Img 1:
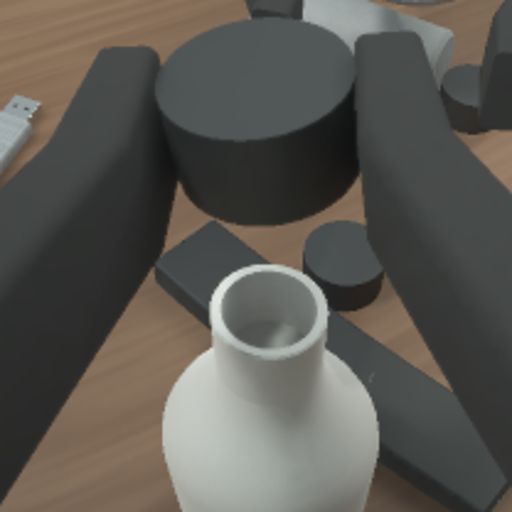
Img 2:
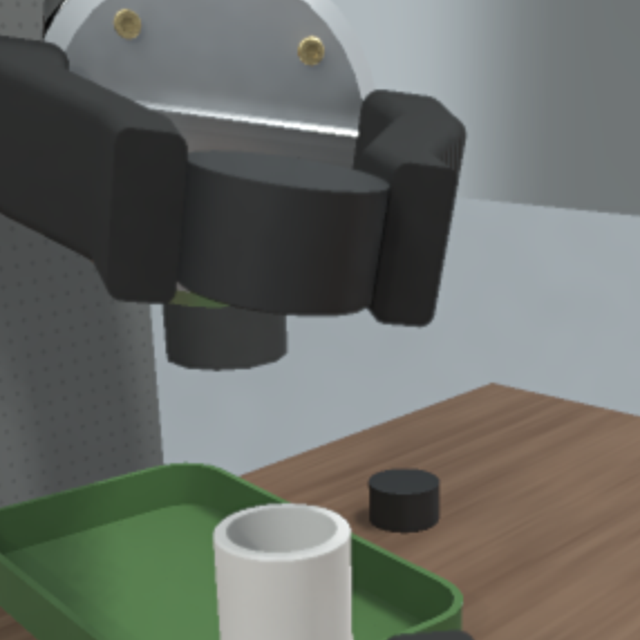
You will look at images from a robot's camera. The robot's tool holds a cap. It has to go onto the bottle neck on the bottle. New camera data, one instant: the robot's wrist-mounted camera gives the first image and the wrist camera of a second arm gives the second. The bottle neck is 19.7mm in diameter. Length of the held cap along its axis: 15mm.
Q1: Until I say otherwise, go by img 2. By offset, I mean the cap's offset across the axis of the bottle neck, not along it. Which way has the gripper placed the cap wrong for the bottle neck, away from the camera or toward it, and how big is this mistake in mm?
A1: Toward the camera, 2 mm.
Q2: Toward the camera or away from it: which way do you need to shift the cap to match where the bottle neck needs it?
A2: Away
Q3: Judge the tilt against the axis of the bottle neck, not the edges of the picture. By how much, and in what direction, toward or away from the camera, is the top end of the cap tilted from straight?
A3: 2° toward the camera
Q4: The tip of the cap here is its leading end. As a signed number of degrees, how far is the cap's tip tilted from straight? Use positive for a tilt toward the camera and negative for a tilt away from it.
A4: -2°
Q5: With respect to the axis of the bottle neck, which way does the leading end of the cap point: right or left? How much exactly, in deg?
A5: Left, 9°
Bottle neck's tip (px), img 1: (269, 308)
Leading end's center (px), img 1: (270, 159)
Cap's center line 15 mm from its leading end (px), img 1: (254, 73)
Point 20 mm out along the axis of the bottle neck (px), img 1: (269, 236)
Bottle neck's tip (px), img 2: (281, 529)
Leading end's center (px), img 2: (273, 289)
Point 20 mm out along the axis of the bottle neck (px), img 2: (276, 395)
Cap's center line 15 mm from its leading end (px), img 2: (287, 170)
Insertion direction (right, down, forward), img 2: [0.02, 0.92, 0.40]
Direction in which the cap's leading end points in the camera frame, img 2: [-0.14, 0.90, 0.41]
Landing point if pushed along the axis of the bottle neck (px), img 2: (283, 533)
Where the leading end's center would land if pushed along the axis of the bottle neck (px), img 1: (269, 300)
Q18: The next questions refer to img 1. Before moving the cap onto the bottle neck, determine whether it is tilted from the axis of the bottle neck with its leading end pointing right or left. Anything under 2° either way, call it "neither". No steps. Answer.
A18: Right
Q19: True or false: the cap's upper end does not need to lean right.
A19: false
